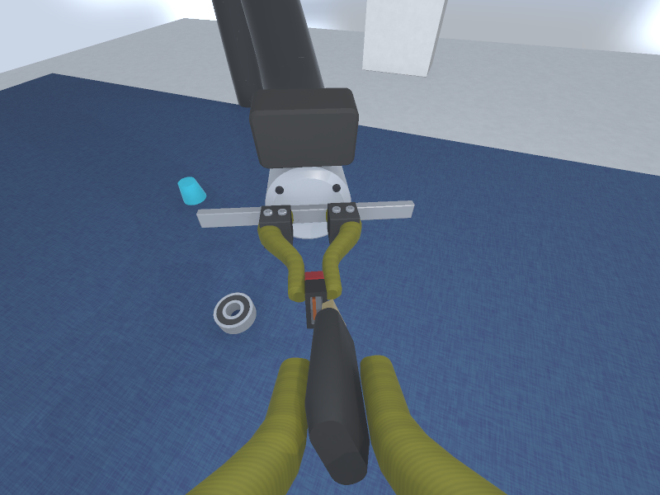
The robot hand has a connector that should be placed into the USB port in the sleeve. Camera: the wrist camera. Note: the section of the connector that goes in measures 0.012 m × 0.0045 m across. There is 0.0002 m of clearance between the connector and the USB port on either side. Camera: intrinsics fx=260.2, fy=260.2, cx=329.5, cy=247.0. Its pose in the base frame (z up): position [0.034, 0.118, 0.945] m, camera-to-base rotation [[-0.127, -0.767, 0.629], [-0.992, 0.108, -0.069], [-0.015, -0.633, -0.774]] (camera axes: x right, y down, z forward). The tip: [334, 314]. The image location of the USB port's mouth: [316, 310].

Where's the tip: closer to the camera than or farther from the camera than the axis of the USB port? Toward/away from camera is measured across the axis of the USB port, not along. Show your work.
Tip at [334, 314], USB port at [316, 310]
Gap along the axis ≈ 9.0 mm
Pushed straight in, it lands at [331, 303]
Its miss has a component of 5.1 px closer to the camera
Scale that way ≈ 2.21 px/mm
Offset = 5.1 / 2.21 = 2.3 mm
=> Closer
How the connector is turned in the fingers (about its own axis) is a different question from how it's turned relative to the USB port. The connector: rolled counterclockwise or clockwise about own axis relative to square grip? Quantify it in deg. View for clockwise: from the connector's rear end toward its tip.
Counterclockwise, 23°
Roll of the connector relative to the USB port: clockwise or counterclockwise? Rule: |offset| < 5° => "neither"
Counterclockwise
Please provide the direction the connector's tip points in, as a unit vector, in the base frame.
[0.77, -0.09, -0.63]
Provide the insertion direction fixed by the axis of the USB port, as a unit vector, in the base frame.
[0.83, 0.00, -0.56]
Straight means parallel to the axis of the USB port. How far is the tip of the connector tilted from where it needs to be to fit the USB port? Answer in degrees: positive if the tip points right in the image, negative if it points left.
+5°
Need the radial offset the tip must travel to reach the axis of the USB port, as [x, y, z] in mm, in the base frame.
[-1.5, 6.3, -2.1]
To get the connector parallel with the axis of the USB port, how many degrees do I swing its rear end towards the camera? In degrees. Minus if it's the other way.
-5
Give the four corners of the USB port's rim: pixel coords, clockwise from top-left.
[309, 297], [322, 296], [323, 323], [311, 324]
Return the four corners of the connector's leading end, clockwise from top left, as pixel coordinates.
[321, 303], [332, 298], [346, 325], [335, 330]
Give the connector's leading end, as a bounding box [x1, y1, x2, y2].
[321, 298, 346, 330]
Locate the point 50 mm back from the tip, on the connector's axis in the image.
[338, 439]
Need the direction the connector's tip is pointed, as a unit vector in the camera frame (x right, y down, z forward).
[0.00, -0.20, 0.98]
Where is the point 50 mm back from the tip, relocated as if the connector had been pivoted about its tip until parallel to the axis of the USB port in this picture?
[364, 454]
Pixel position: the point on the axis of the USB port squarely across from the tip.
[317, 323]
